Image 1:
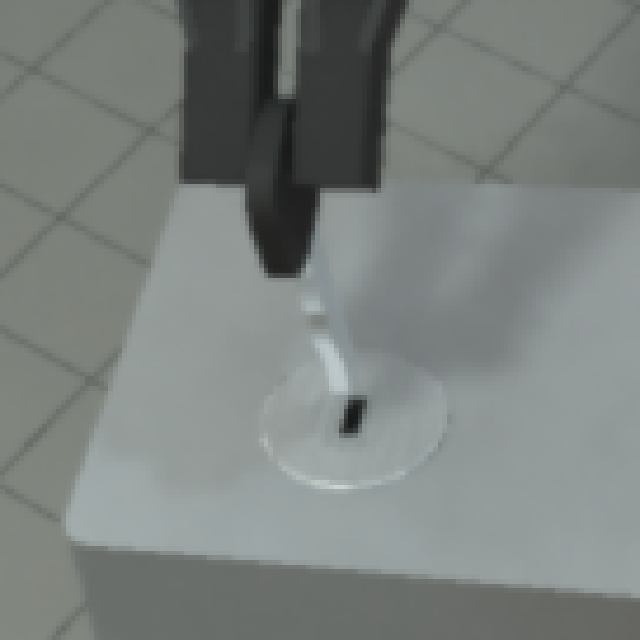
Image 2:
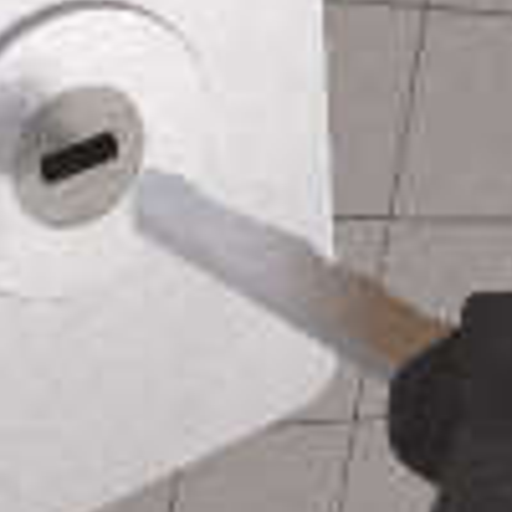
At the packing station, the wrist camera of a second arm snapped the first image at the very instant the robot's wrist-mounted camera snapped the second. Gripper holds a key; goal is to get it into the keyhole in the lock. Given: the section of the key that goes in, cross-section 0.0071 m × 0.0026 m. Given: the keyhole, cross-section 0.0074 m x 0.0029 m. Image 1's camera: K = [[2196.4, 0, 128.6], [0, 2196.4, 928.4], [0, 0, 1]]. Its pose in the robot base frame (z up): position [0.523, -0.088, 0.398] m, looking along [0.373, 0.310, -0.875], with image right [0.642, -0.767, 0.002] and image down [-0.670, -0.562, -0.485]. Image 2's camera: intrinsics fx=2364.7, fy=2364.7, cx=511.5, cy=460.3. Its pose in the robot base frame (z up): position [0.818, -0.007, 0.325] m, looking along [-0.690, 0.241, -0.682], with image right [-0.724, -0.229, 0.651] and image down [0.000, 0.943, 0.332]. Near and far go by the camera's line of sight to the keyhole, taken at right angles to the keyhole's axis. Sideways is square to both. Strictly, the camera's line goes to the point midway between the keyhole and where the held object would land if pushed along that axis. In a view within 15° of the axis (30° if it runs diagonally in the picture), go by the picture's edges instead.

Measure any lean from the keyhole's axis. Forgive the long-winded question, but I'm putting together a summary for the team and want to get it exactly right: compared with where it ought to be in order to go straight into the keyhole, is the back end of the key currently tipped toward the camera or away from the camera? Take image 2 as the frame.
Away
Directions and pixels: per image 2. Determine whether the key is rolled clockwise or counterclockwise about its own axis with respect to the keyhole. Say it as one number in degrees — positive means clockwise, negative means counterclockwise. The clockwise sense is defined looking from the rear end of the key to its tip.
0
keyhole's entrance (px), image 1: [353, 416]
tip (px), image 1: [346, 390]
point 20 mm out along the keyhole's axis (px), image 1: [342, 310]
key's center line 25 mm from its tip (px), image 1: [310, 274]
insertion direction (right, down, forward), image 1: [0.16, 0.51, 0.84]
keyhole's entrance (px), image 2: [79, 157]
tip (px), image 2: [139, 184]
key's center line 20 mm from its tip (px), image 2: [318, 290]
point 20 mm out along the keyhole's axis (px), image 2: [221, 258]
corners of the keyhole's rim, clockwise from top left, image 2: [39, 157], [114, 127], [118, 157], [43, 187]
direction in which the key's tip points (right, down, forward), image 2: [-0.77, -0.46, 0.45]
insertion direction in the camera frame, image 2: [-0.66, -0.47, 0.59]
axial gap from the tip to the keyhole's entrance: 0.7 cm
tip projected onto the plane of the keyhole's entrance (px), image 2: [94, 152]
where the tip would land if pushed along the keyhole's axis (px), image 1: [350, 423]
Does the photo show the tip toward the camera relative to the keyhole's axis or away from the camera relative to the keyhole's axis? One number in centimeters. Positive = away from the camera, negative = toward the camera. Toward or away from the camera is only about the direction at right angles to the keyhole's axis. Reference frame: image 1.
-0.1
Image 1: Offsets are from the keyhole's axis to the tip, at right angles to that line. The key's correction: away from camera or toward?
Away from the camera.
